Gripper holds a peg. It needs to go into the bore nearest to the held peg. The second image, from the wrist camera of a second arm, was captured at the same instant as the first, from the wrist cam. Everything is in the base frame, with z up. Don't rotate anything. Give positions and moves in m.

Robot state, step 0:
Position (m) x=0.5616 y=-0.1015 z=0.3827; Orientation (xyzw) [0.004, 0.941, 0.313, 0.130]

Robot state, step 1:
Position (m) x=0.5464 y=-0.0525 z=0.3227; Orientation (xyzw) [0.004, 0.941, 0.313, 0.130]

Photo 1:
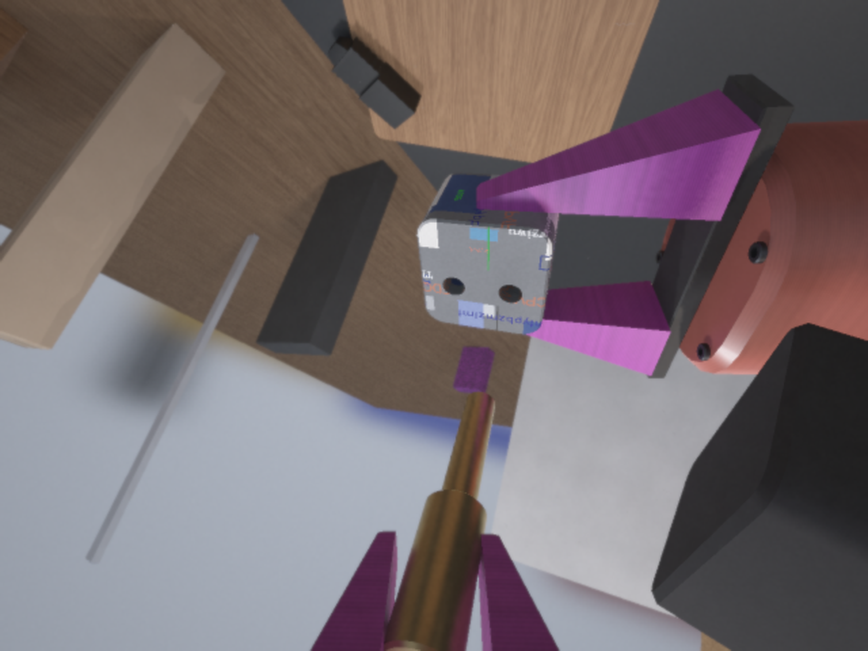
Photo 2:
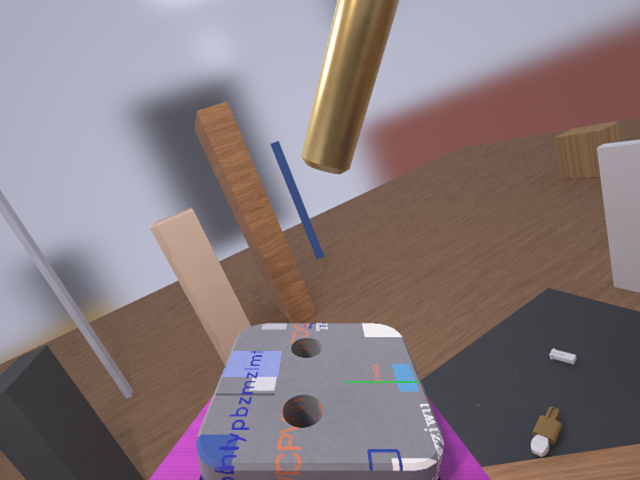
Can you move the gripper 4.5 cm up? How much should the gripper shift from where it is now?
x=0.0000 y=0.0000 z=0.0450
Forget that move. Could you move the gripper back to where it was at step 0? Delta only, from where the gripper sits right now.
x=0.0152 y=-0.0490 z=0.0600
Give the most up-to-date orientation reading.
[0.004, 0.941, 0.313, 0.130]
